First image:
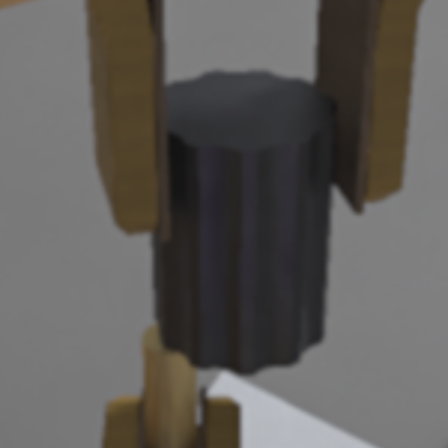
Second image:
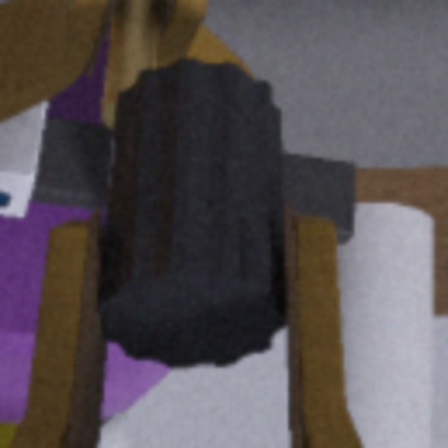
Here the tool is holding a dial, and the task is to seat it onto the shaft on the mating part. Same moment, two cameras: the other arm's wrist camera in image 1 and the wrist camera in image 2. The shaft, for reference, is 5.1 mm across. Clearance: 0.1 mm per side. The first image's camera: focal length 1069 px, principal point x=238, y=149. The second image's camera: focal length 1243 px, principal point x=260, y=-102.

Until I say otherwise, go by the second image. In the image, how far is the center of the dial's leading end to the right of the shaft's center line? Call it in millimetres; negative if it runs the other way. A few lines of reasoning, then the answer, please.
Leading end at x=198, y=112, shaft at x=127, y=116
Gap along the axis ≈ 0.1 mm
Pushed straight on, it lands at x=198, y=111
Its miss has a component of 70.6 px to the right
Scale that way ≈ 10.08 px/mm
Offset = 70.6 / 10.08 = 7.0 mm
Answer: 7.0
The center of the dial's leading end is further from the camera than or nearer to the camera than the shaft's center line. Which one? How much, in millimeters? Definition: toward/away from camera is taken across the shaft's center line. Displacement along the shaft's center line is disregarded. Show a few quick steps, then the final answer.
The second image: leading end at x=198, y=112, shaft at x=127, y=116
The first image: leading end at x=240, y=320, shaft at x=168, y=336
Let g be the gap along the axis, d the offset away from the second image's camera, and s the offset to the right in the second image
s ≈ 7.0 mm
In the second image it looks -0.9 mm out along the axis: 0.79 g + 0.61 d - 0.02 s = -0.9
In the first image it looks 1.3 mm out along the axis: 0.79 g - 0.61 d + 0.05 s = 1.3
Solving: g = 0.1 mm, d = -1.4 mm
Answer: nearer, 1.4 mm
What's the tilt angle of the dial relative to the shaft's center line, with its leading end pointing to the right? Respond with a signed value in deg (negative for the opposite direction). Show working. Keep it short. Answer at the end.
Leading end at x=198, y=112
20 mm back along its center line: x=192, y=296
If it were straight, that would be at x=192, y=296
The difference has a component of 0.0 px to the left
At about 11.47 px/mm, that's 0.0 / 11.47 = 0.0 mm
Its rear end leans asin(0.0 / 20) = 0° that way
Answer: 0
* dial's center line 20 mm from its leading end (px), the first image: x=242, y=132
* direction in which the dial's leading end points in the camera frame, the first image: [-0.01, 0.89, 0.46]
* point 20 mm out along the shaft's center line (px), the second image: x=111, y=300
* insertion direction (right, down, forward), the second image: [-0.01, -0.67, 0.74]
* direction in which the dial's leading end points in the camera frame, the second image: [-0.01, -0.67, 0.74]
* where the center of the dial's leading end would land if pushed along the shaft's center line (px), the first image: x=240, y=321
